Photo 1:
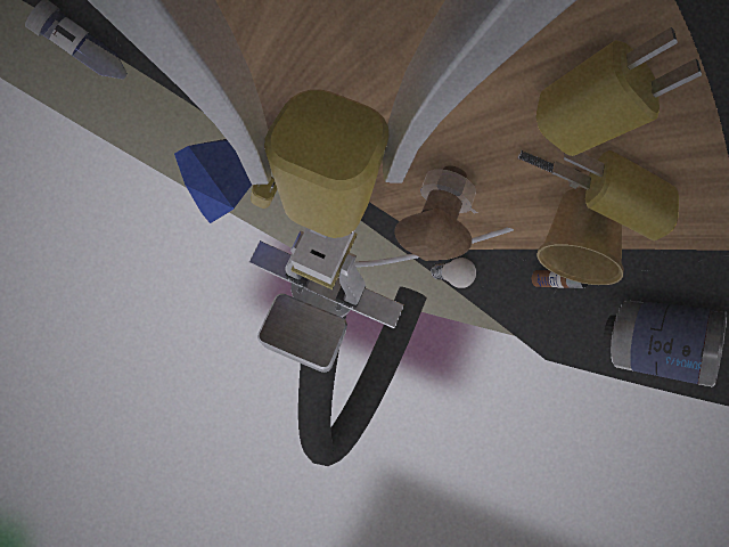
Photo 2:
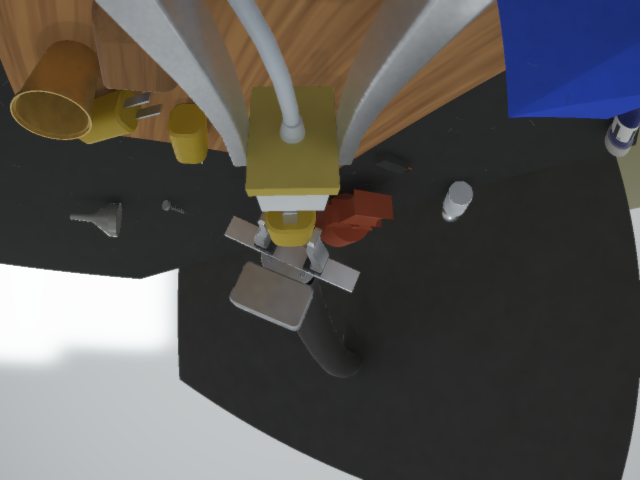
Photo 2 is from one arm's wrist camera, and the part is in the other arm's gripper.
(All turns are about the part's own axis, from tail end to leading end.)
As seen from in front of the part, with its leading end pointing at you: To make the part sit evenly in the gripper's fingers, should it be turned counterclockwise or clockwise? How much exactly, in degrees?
26 degrees clockwise
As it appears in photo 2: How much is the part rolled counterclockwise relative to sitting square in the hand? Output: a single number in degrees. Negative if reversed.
26
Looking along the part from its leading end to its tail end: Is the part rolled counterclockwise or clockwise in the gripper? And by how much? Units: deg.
26 degrees counterclockwise
